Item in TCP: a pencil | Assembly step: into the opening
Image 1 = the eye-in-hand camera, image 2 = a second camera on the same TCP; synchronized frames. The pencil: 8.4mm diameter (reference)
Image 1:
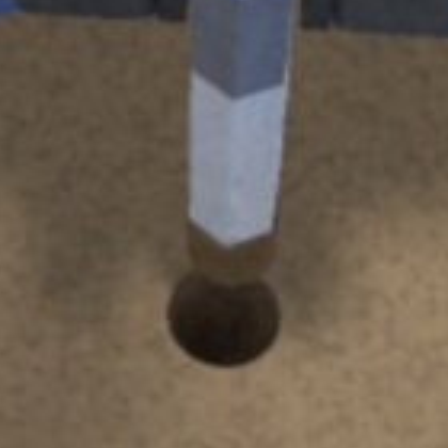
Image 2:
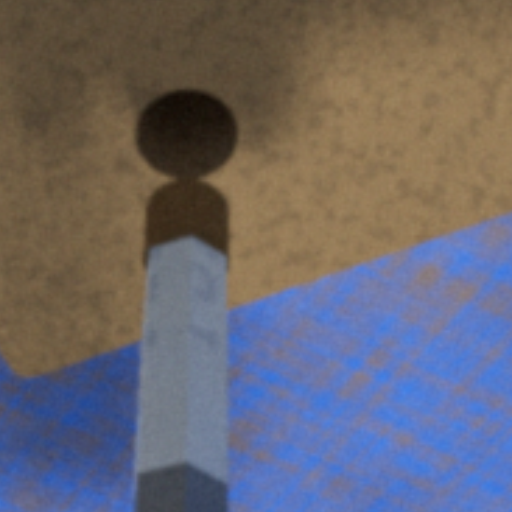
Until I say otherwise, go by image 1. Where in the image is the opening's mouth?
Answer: (223, 315)
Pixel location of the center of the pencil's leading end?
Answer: (231, 247)
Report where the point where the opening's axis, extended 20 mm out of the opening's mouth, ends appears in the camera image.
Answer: (238, 205)
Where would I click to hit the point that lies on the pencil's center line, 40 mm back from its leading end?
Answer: (242, 38)
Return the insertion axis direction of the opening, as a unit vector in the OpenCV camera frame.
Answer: [-0.06, 0.68, 0.73]
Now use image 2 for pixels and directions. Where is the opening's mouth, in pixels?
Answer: (186, 135)
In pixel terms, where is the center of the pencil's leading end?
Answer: (187, 205)
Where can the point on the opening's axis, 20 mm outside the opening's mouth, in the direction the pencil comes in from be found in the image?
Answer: (191, 232)
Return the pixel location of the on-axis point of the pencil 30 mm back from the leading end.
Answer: (181, 426)
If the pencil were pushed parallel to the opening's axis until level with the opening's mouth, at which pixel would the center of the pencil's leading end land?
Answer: (184, 140)
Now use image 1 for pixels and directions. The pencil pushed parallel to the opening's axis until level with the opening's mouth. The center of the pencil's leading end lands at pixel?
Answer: (221, 321)
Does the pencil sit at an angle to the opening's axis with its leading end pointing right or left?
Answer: right
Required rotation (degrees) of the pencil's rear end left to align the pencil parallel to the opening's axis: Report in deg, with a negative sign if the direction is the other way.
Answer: -2
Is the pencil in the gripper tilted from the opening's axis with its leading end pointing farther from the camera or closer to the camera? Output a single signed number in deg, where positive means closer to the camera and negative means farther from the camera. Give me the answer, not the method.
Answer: -8
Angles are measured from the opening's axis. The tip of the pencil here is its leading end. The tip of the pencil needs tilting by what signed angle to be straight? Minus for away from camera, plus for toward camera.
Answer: +8°
